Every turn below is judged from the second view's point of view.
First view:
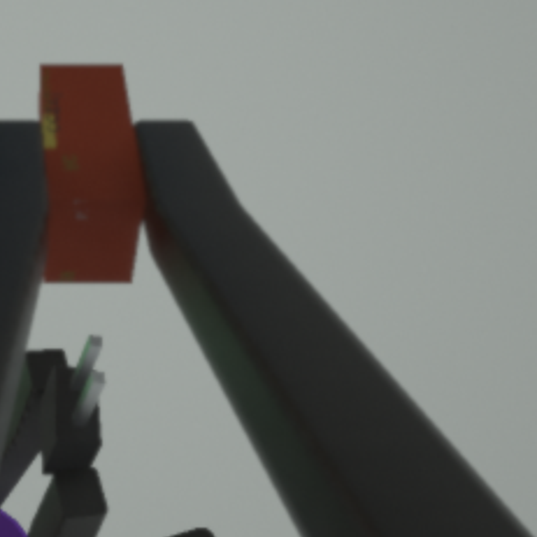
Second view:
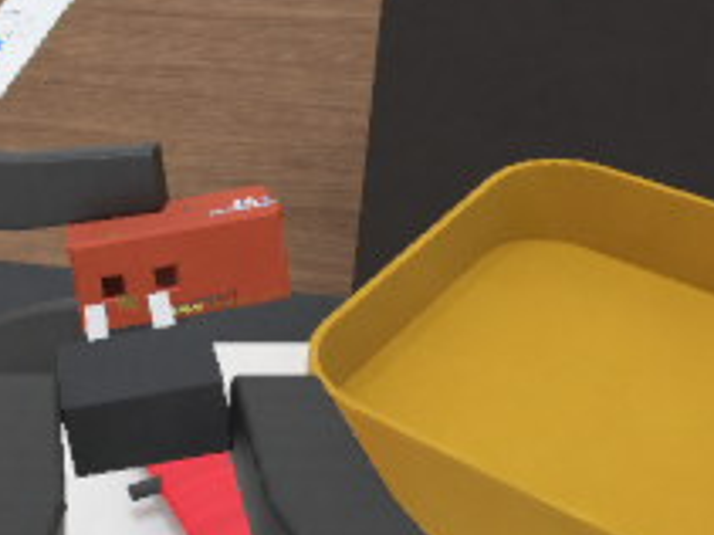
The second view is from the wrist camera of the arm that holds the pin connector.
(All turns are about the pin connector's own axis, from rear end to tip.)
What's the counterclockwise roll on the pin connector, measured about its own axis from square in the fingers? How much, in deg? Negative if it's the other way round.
+11.8
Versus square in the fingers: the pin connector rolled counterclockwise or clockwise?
counterclockwise
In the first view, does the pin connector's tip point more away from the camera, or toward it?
toward
